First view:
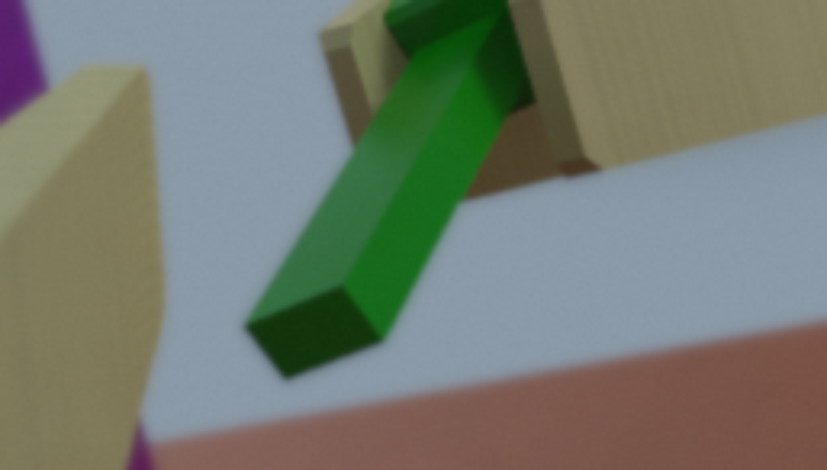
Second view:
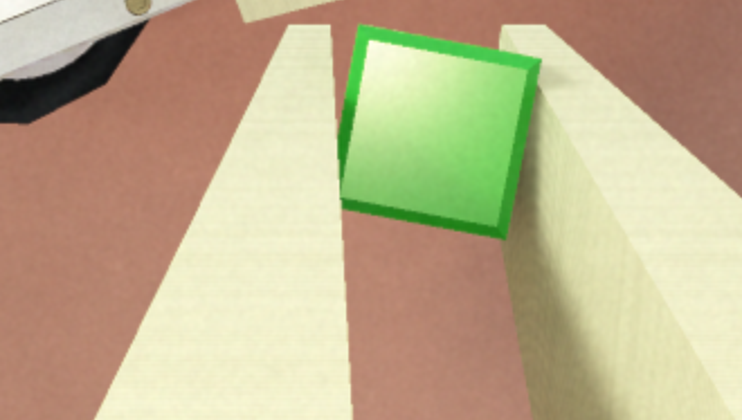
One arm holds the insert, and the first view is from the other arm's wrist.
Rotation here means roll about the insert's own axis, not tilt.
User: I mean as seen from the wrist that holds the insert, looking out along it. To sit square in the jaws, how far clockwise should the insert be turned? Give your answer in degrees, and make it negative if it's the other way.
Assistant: -10.5
